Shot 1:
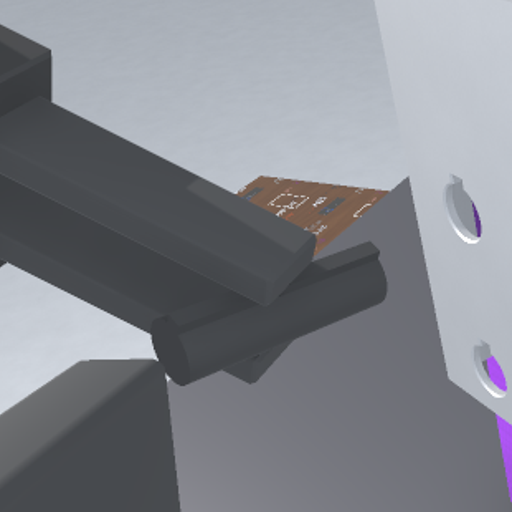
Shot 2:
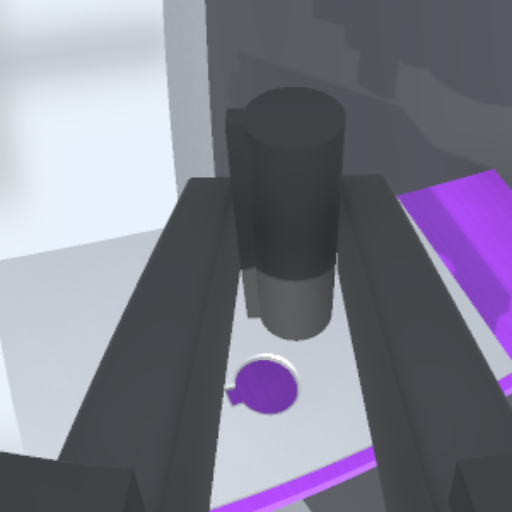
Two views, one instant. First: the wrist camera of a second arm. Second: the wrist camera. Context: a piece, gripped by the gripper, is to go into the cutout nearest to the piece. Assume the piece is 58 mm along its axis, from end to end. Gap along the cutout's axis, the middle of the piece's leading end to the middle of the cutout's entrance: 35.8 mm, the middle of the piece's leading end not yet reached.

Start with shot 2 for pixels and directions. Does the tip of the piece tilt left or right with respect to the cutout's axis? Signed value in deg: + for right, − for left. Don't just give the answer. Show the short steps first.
Tip at (295, 310)
50 mm back along its center line: (294, 152)
If it were straight, that would be at (348, 167)
The difference has a component of 56.0 px left
At about 5.66 px/mm, that's 56.0 / 5.66 = 9.9 mm
Its back end leans asin(9.9 / 50) = 11° that way, so its tip points right
=> 11
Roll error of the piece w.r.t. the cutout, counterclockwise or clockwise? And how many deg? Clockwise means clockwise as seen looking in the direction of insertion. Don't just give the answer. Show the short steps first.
Across its tip, its midline runs from (253, 310) to (337, 308)
Matched to the cutout, that would run from (257, 325) to (333, 295)
So it's rolled about 24° clockwise
=> 24° clockwise
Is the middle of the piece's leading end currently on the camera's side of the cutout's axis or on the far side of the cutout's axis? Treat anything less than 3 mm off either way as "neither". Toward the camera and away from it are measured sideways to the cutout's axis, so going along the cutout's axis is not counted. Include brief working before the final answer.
Shot 2: tip at (295, 310), cutout at (267, 383)
Shot 1: tip at (367, 275), cutout at (461, 213)
Let g be the gap along the axis, d the offset away from shot 2's camera, and s the offset to the right in shot 2
s ≈ 0.1 mm
In shot 2 it looks 19.2 mm out along the axis: 0.41 g + 0.91 d = 19.2
In shot 1 it looks 31.3 mm out along the axis: 0.89 g - 0.13 d + 0.44 s = 31.3
Solving: g = 35.8 mm, d = 5.0 mm
=> far side
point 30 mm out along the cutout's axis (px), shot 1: (375, 252)
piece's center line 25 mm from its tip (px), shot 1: (290, 305)
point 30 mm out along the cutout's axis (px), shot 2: (285, 337)
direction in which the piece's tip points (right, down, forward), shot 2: [-0.03, 0.79, 0.61]
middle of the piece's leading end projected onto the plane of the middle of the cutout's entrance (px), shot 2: (273, 369)
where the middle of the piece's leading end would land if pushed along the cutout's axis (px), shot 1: (470, 227)
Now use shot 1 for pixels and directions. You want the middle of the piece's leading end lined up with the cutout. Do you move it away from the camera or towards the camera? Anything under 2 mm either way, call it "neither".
neither
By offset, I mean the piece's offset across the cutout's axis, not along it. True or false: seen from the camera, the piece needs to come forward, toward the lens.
False
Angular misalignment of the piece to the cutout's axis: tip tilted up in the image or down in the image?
down
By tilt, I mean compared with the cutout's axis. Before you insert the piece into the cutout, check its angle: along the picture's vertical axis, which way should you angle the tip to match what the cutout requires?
Up
